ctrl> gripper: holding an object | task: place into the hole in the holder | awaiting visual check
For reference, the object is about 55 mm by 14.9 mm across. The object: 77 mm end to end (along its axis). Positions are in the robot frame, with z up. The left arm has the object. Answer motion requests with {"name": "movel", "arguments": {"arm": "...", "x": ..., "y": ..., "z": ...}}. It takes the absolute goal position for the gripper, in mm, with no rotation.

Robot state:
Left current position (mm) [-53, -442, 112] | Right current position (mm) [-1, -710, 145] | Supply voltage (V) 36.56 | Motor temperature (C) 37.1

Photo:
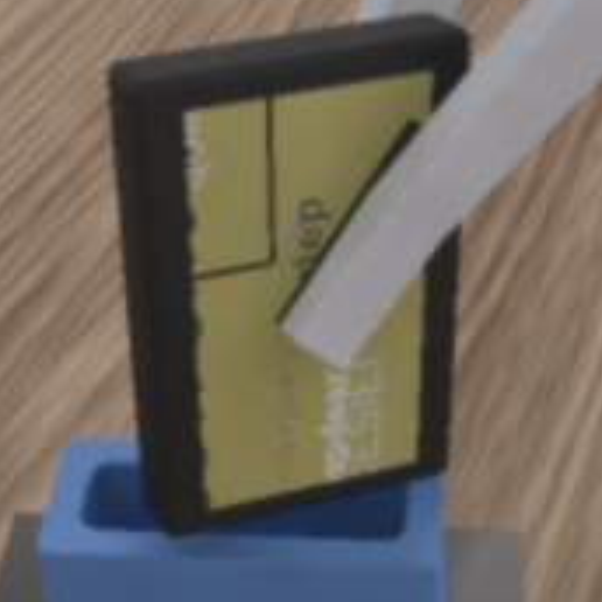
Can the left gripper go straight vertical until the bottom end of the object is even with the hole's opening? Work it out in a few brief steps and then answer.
Now at [-53, -442, 112]
Move by [0, 0, -3]
x: -53 + 0 = -53
y: -442 + 0 = -442
z: 112 - 3 = 109
Answer: {"name": "movel", "arguments": {"arm": "left", "x": -53, "y": -442, "z": 109}}
